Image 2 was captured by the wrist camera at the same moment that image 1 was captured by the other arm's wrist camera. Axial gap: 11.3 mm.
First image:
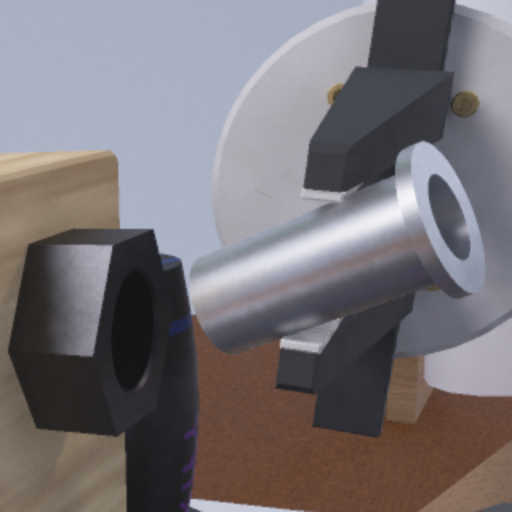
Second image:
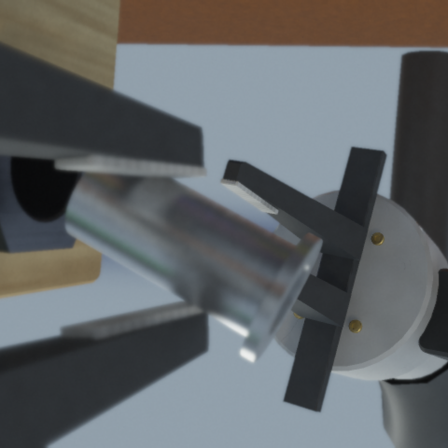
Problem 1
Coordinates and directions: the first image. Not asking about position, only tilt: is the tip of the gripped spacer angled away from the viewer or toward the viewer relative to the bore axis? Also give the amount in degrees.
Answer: 12° away
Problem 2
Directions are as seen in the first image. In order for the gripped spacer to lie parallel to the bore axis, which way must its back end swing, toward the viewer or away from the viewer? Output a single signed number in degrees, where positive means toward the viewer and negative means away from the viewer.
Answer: -12
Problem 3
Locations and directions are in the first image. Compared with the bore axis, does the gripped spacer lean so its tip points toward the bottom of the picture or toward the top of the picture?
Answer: down
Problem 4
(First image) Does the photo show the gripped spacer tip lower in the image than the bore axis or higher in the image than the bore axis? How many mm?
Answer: 4 mm higher
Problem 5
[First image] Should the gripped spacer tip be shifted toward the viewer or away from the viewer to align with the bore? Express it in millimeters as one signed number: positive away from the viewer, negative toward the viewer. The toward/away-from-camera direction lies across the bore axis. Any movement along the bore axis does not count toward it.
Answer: -3
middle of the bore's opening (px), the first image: [135, 331]
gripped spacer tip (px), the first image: [219, 305]
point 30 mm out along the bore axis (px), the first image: [348, 342]
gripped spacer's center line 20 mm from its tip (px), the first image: [349, 255]
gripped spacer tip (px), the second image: [96, 192]
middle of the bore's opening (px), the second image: [49, 165]
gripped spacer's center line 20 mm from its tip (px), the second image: [209, 256]
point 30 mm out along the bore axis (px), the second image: [221, 179]
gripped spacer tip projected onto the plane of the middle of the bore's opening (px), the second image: [33, 186]
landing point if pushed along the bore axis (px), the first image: [144, 302]
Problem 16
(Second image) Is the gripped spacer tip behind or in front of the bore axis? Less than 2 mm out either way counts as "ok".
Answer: in front
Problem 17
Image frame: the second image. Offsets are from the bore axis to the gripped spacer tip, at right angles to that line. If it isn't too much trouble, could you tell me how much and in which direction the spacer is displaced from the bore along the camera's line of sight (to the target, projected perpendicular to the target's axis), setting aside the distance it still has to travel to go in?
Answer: 3 mm toward the camera
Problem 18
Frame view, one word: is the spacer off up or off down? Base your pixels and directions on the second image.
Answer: down
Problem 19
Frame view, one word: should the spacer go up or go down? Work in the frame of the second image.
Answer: up
